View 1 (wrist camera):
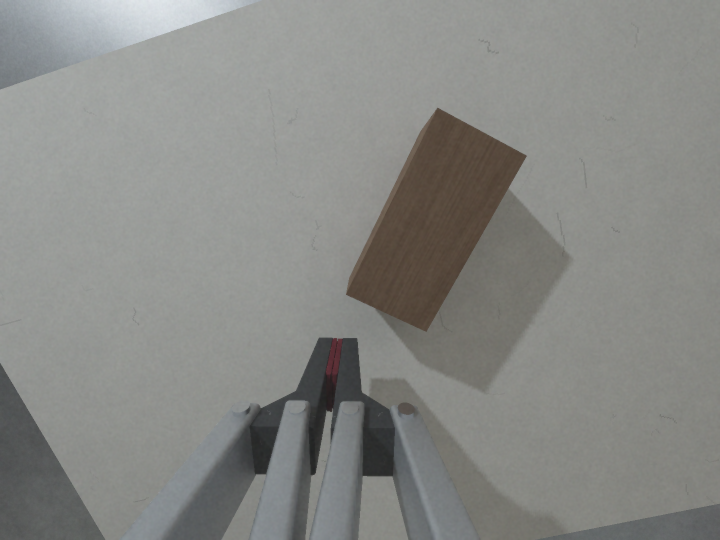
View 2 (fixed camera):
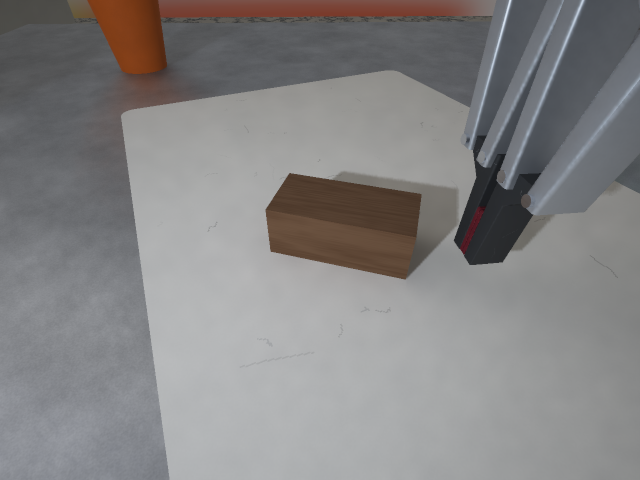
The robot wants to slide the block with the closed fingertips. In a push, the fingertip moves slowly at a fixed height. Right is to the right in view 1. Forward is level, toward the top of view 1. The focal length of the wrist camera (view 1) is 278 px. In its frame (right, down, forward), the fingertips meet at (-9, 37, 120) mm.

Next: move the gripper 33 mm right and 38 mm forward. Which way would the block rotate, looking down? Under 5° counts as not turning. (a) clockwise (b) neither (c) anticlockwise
c

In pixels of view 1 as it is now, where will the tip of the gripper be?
(417, 269)

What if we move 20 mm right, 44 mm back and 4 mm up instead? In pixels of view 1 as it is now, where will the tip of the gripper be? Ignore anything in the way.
(383, 448)

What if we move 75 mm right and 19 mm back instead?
(507, 395)

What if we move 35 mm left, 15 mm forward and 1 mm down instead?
(254, 321)

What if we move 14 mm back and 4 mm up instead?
(338, 389)
